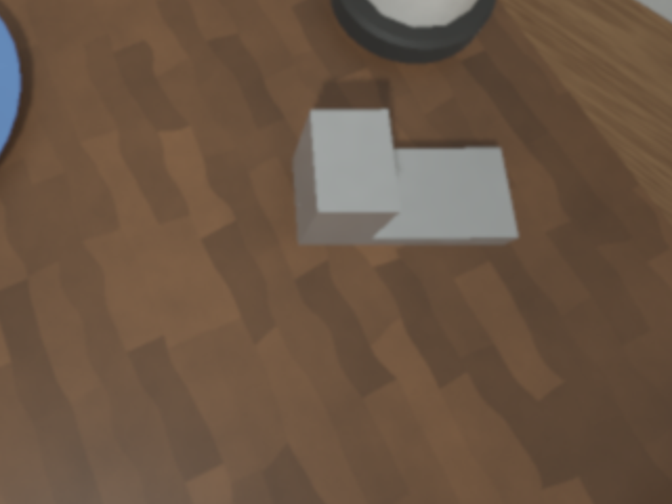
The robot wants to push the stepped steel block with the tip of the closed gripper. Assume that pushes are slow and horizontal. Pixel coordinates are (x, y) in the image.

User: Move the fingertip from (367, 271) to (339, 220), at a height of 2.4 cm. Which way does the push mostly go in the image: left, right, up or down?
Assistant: up

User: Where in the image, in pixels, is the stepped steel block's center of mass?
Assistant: (371, 186)

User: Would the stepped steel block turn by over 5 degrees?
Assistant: Yes
